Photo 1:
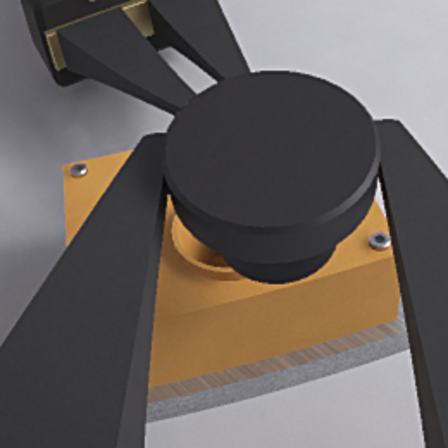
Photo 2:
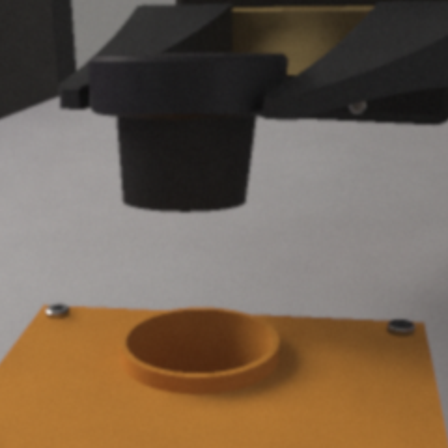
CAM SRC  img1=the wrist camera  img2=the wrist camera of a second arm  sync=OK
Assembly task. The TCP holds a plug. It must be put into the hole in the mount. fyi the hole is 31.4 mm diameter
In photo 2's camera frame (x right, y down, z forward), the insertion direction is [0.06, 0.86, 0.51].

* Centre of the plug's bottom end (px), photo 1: (277, 230)
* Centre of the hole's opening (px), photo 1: (231, 224)
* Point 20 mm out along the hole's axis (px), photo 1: (223, 172)
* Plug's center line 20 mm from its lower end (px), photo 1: (272, 175)
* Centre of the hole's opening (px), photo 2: (198, 339)
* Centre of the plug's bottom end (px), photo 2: (183, 200)
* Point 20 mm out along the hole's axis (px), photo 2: (198, 250)
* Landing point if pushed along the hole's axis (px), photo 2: (184, 291)
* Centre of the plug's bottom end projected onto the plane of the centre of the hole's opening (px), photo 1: (283, 288)

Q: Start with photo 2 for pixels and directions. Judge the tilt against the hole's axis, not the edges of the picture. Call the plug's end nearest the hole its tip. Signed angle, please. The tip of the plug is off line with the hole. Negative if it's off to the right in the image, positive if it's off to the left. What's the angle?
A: 2°

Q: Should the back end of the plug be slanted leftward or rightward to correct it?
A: It should be slanted leftward.

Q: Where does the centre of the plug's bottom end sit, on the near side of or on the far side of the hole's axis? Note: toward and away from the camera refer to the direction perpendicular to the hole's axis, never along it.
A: Far side

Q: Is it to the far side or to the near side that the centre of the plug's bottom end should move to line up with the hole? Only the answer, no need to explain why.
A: Near side

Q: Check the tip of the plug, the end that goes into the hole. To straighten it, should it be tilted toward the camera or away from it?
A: Away from it

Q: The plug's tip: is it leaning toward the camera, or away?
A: toward
